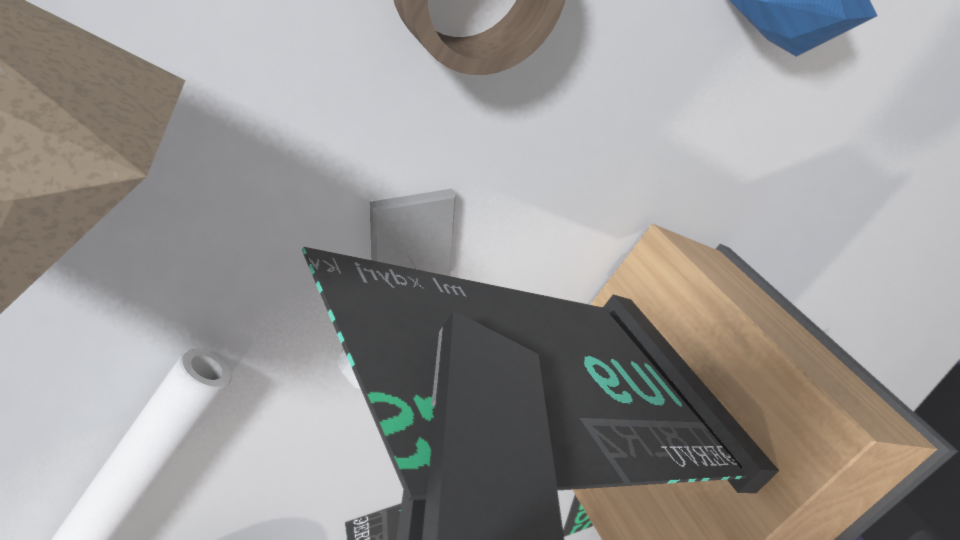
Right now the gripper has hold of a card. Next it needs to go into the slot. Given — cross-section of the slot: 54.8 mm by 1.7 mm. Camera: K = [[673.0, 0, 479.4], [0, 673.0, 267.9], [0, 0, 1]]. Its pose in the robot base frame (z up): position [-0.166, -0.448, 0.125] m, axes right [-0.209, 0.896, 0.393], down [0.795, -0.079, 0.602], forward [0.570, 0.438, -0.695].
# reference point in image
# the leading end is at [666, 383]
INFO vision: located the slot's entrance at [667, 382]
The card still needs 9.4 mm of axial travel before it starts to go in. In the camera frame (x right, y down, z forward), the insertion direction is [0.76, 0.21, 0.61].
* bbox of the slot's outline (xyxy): [609, 310, 740, 470]
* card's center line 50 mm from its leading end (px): [513, 368]
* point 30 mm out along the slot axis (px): [588, 368]
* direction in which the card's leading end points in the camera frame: [0.75, 0.17, 0.64]
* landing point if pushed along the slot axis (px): [689, 387]
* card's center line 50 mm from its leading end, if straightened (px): [510, 356]
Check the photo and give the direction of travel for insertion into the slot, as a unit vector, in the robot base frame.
[0.35, 0.93, 0.00]
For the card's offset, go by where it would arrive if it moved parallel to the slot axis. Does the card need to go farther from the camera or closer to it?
Farther from the camera, by 6.4 mm.
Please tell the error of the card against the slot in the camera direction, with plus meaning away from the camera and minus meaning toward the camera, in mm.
-6.4 mm
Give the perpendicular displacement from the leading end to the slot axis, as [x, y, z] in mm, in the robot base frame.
[3.3, -1.3, -5.3]
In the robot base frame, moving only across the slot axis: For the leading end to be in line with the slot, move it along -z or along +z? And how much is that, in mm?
-z, 5.3 mm
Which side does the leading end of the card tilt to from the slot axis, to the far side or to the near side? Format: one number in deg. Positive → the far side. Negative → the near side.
+2
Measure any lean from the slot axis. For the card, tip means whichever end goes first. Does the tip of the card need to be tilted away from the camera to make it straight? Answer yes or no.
no
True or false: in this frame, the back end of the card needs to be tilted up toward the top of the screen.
True
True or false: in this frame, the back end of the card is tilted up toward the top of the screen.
False
